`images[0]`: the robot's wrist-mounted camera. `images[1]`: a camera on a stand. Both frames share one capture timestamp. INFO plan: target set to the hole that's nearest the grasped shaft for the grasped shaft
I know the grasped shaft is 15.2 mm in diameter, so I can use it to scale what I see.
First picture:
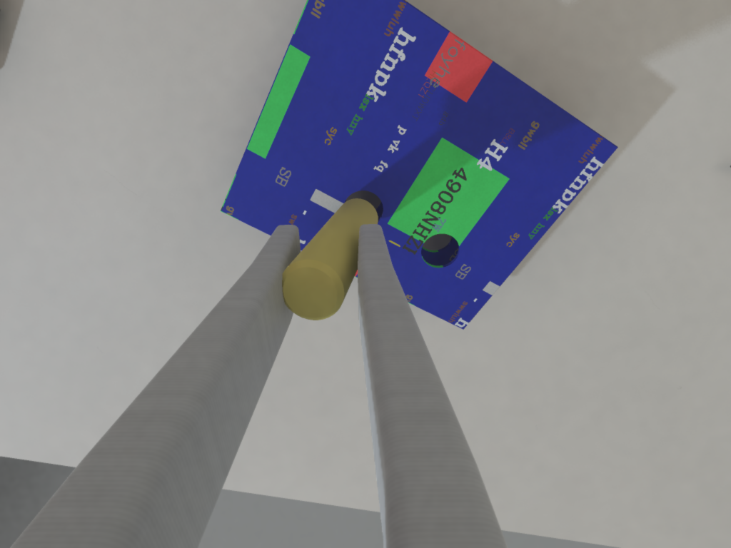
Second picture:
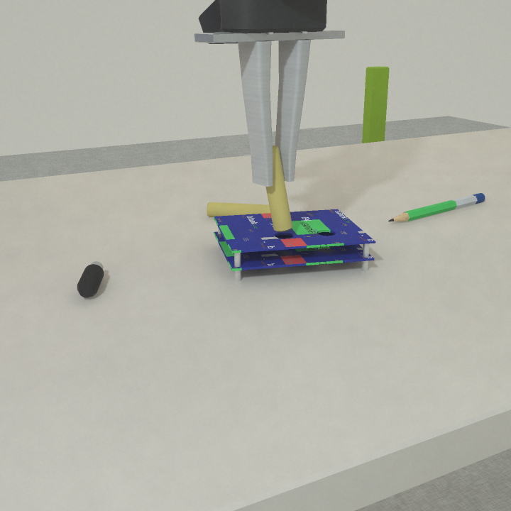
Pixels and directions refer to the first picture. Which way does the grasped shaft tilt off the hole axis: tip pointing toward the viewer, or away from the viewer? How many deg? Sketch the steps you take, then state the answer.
Tip at (358, 218)
50 mm back along its center line: (327, 266)
If it were straight, that would be at (353, 288)
The difference has a component of 19.1 px toward the viewer
At about 3.26 px/mm, that's 19.1 / 3.26 = 5.9 mm
Its rear end leans asin(5.9 / 50) = 7° that way, so its tip points away from the viewer
Final answer: away, 7 degrees

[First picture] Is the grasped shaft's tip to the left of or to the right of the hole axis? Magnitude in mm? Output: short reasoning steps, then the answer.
Tip at (358, 218), hole at (363, 209)
Gap along the axis ≈ 5.9 mm
Pushed straight in, it lands at (358, 212)
Its miss has a component of 4.6 px to the left
Scale that way ≈ 2.6 px/mm
Offset = 4.6 / 2.6 = 1.8 mm
Final answer: left, 1.8 mm

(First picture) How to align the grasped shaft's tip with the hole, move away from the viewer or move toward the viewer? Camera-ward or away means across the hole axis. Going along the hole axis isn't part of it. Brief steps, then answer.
The first picture: tip at (358, 218), hole at (363, 209)
The second picture: tip at (283, 229), hole at (284, 235)
Let g be the gap along the axis, d the offset away from the first picture's camera, and s the offset to the right in the first picture
s ≈ -1.8 mm
In the first picture it looks 3.0 mm out along the axis: 0.36 g + 0.93 d + 0.01 s = 3.0
In the second picture it looks 5.0 mm out along the axis: 0.95 g - 0.24 d + 0.21 s = 5.0
Solving: g = 5.9 mm, d = 1.0 mm
Final answer: toward

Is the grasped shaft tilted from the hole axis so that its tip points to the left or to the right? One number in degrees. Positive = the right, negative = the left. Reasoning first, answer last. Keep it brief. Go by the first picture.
Tip at (358, 218)
50 mm back along its center line: (327, 266)
If it were straight, that would be at (353, 288)
The difference has a component of 27.2 px to the left
At about 3.77 px/mm, that's 27.2 / 3.77 = 7.2 mm
Its rear end leans asin(7.2 / 50) = 8° that way, so its tip points to the right
Final answer: 8
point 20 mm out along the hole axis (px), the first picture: (362, 230)
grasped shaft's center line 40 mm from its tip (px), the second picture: (274, 181)
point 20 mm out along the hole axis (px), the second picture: (284, 211)
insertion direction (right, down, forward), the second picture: [0.00, 0.94, 0.34]
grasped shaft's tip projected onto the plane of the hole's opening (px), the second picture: (283, 236)
